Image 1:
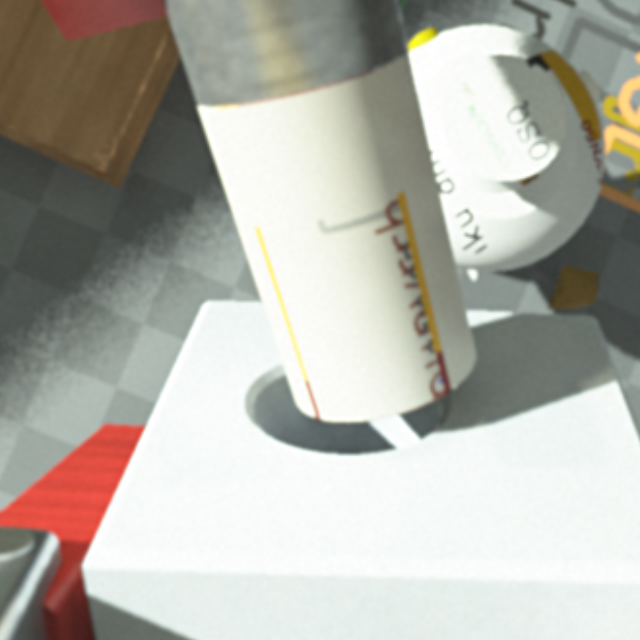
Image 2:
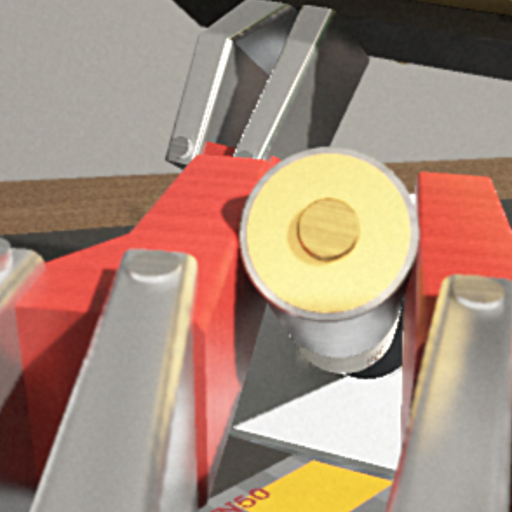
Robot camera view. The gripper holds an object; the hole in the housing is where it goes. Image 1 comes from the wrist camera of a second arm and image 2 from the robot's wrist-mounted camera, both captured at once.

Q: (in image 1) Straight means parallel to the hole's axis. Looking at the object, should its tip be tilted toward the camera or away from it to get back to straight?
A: away
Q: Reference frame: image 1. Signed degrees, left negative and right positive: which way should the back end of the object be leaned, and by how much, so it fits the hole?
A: +15.3°
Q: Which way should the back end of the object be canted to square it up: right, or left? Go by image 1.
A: It should be canted right.
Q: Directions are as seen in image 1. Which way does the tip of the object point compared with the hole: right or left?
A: Right
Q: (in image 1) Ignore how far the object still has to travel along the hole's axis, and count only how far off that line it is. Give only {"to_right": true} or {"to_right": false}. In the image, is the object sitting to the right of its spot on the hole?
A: {"to_right": true}
